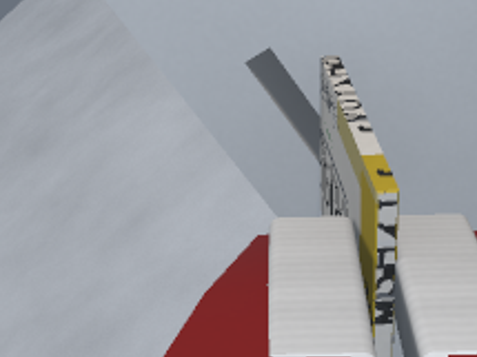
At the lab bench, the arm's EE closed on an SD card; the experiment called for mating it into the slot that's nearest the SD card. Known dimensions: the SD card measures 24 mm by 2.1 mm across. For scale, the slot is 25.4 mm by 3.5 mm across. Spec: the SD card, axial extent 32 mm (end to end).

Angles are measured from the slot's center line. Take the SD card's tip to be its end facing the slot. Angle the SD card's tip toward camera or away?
toward
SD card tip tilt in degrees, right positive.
-9
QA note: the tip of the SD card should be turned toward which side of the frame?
Right
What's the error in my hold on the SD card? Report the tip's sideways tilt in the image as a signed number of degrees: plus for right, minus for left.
-9°
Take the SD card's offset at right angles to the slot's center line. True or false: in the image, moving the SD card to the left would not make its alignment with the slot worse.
True
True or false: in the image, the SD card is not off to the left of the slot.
True
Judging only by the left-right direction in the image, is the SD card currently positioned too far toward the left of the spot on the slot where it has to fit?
No
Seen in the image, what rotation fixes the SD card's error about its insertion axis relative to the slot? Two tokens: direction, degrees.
anticlockwise 32
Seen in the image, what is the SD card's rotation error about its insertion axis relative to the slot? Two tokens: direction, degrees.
clockwise 32
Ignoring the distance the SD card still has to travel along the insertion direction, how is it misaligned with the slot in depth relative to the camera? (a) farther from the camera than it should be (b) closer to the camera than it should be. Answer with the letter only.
a
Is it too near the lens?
No
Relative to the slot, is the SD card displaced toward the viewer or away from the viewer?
Away from the viewer
